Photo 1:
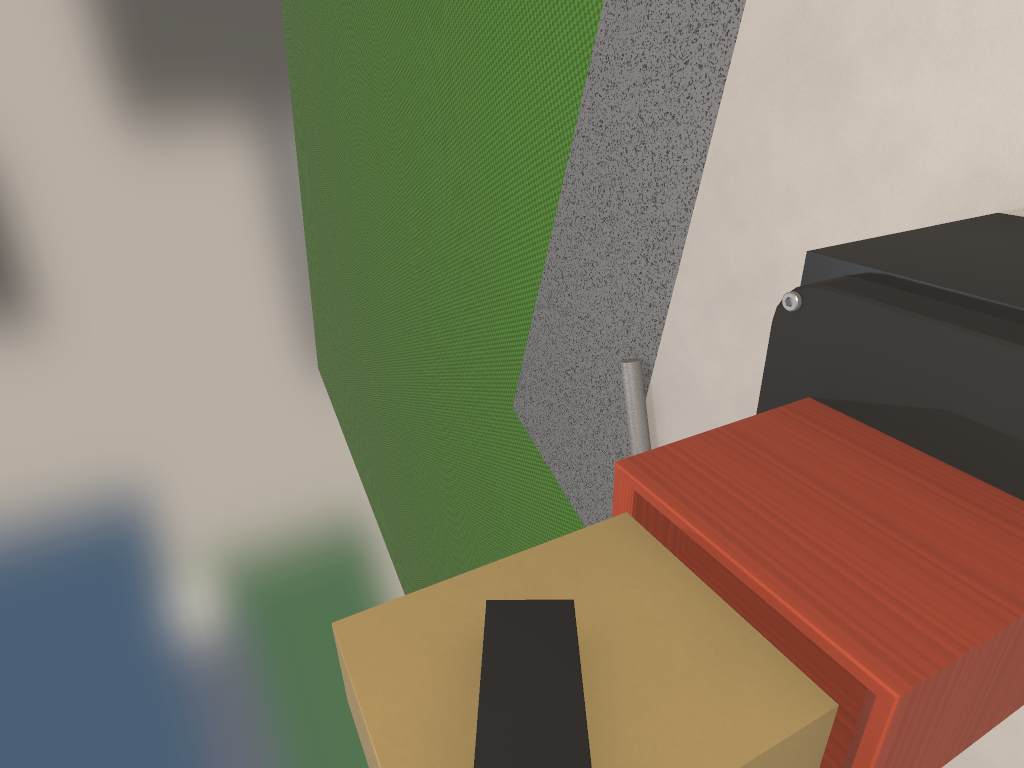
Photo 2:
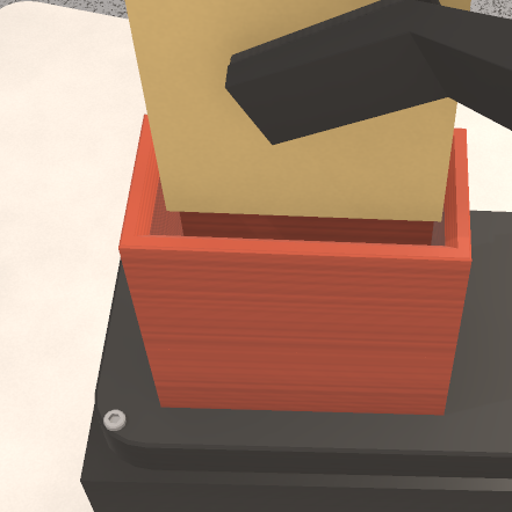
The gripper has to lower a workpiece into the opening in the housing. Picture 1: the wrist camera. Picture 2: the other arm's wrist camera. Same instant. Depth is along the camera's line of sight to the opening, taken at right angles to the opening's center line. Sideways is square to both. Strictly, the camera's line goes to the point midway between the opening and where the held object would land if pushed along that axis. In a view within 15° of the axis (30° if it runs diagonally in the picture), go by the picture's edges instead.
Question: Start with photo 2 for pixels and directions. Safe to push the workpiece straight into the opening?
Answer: Yes. It's lined up and straight, so slide it straight in.

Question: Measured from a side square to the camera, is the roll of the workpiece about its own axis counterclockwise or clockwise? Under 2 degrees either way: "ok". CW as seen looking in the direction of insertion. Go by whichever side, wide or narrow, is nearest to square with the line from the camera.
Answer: Clockwise
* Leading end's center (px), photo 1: [707, 630]
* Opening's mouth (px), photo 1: [711, 622]
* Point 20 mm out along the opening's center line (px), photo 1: [616, 669]
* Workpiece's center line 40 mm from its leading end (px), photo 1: [496, 736]
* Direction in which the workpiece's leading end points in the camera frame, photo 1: [0.89, -0.22, 0.40]
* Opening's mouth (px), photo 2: [301, 183]
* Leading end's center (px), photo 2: [307, 176]
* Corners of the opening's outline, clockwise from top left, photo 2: [164, 131], [443, 143], [446, 238], [147, 227]
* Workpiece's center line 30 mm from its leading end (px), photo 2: [304, 47]
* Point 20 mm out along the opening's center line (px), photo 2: [299, 102]
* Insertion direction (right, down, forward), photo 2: [-0.07, 0.56, 0.83]
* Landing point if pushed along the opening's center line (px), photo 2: [308, 183]
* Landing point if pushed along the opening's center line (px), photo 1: [716, 626]

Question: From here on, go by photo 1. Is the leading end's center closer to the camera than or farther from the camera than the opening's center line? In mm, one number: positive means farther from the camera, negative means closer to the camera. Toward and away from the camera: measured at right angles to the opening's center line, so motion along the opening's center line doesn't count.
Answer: -0.6
